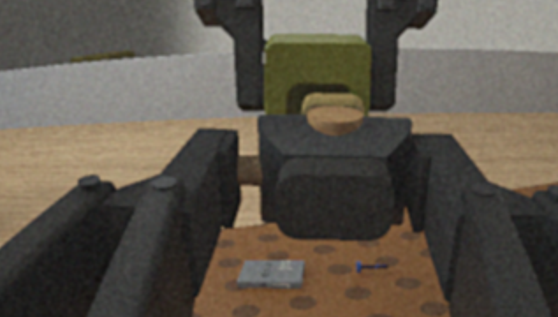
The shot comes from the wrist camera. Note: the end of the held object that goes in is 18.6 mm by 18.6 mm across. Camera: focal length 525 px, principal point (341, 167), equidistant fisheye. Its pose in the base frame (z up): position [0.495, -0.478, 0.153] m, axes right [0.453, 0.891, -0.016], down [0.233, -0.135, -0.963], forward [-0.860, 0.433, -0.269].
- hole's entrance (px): (320, 116)
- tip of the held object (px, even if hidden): (332, 121)
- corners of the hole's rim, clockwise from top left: (288, 85), (352, 85), (350, 146), (288, 146)
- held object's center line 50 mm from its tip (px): (334, 188)
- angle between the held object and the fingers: 1.7 deg
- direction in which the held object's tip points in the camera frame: [-0.02, -0.38, 0.92]
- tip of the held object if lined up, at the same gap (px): (321, 123)
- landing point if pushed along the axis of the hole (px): (330, 114)
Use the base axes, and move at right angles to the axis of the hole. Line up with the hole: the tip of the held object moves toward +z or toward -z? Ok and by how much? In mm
-z, 1 mm
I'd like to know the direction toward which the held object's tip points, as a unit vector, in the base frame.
[-0.89, 0.43, 0.12]
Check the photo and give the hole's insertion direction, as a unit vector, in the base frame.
[-0.92, 0.38, 0.12]
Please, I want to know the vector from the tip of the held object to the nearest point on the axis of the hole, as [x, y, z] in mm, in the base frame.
[-1.4, -3.3, -0.7]
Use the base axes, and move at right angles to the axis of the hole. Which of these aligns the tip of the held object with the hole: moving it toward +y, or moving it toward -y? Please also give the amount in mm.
-y, 3 mm
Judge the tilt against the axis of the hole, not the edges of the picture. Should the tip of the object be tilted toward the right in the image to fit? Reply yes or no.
no
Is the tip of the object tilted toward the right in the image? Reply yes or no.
yes
